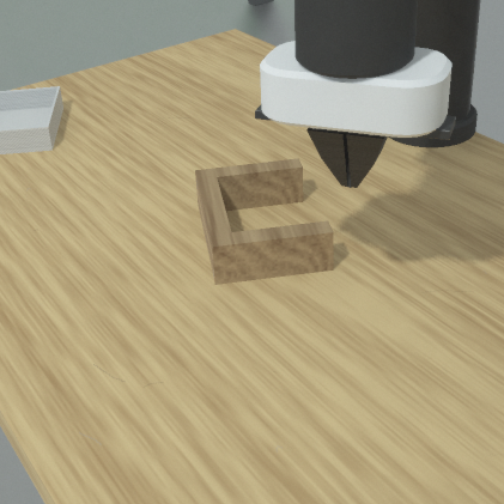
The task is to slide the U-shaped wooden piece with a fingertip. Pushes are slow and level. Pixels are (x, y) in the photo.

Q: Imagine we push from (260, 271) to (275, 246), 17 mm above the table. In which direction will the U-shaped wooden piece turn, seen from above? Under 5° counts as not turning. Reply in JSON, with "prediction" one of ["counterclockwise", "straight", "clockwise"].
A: {"prediction": "counterclockwise"}
